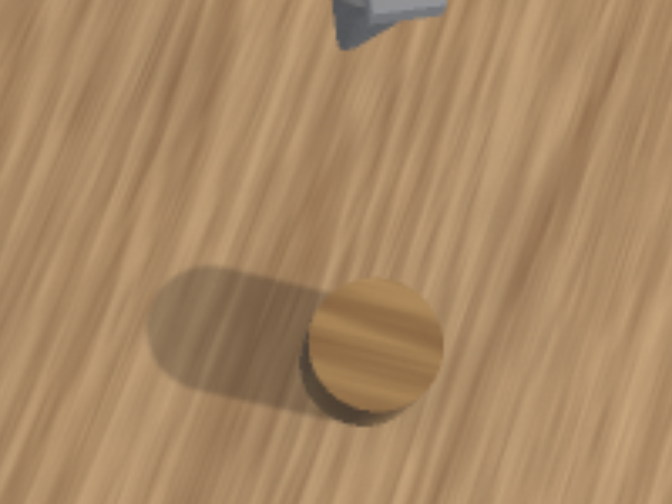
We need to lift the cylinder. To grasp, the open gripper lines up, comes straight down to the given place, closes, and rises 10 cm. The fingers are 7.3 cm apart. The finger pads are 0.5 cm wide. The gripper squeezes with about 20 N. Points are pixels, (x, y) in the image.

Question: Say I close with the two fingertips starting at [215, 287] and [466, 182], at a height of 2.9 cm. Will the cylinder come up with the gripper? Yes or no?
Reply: No
